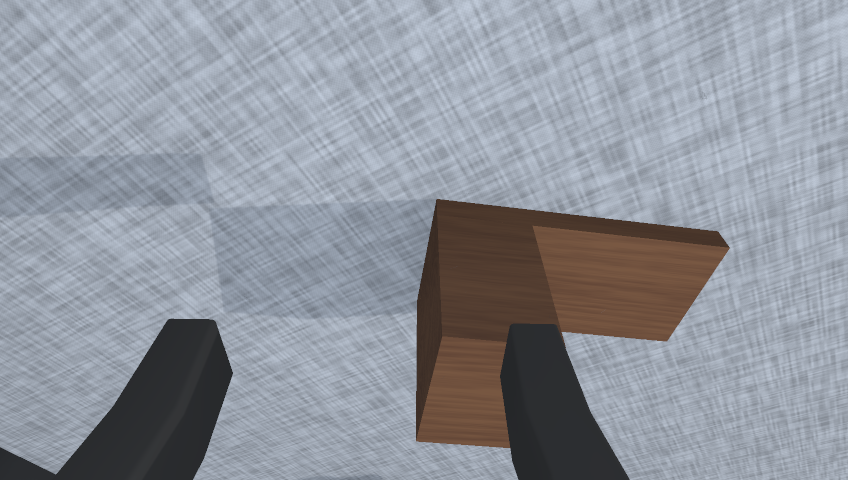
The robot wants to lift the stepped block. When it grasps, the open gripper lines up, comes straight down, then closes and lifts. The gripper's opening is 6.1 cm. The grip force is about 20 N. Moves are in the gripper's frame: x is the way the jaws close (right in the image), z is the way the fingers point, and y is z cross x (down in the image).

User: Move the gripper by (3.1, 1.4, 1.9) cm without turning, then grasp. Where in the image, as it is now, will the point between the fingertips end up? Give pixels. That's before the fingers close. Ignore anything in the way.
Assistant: (489, 328)

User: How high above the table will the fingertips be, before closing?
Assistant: 5.9 cm

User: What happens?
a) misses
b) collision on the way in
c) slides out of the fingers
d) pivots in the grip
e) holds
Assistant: e

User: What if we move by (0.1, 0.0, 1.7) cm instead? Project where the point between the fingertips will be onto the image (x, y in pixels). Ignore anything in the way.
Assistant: (375, 296)

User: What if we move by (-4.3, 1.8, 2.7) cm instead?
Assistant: (223, 314)

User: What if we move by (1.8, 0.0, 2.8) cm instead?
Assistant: (441, 267)

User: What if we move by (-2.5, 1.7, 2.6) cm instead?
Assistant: (286, 314)
